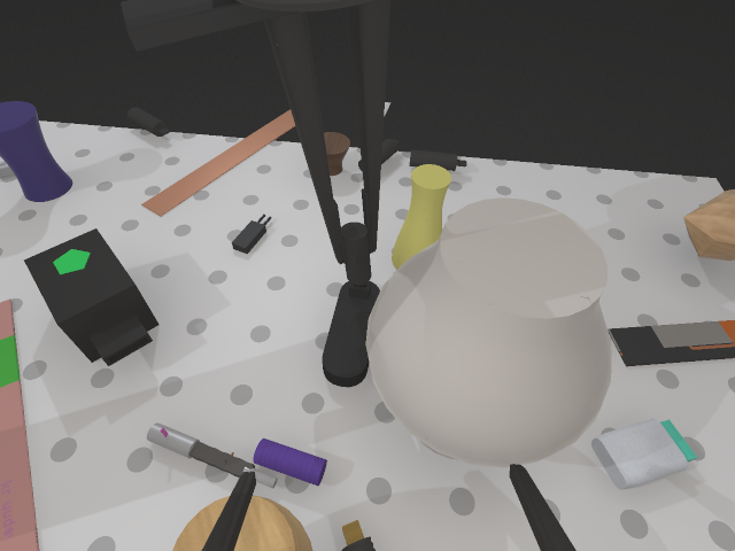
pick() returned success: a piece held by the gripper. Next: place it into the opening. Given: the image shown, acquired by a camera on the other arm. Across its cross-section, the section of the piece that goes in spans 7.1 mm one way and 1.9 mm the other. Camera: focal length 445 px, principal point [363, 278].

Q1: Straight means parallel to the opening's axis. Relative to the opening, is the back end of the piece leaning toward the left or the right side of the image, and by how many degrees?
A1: Toward the left side, 5 degrees
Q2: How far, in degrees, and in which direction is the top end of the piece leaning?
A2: 5° to the left
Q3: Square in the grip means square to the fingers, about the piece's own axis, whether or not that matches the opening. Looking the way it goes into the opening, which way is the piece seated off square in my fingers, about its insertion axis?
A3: Clockwise
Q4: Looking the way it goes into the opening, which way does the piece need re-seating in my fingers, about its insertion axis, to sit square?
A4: Counterclockwise
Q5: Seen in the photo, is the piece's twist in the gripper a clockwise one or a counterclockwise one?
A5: It's a clockwise twist.
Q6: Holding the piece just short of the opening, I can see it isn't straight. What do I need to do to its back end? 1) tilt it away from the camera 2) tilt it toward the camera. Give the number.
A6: 1
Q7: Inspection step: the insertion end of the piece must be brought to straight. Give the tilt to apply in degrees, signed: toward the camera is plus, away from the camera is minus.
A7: 2°
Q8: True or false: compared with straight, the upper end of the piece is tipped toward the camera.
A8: True
